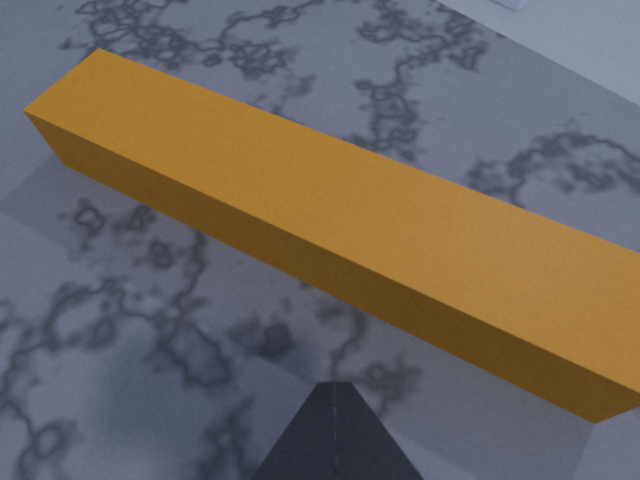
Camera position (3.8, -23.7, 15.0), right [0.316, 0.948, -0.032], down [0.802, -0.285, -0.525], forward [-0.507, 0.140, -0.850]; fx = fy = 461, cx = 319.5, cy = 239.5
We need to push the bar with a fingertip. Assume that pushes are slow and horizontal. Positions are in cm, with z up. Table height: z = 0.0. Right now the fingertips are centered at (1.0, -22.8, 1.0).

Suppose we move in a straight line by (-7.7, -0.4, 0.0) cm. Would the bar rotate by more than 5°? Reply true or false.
true

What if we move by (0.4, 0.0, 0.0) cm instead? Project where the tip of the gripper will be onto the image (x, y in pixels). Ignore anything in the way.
(339, 420)

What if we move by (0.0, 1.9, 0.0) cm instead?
(395, 385)

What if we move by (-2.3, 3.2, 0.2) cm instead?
(406, 302)

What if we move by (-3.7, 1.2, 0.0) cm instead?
(330, 286)

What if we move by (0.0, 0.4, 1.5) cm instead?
(348, 389)
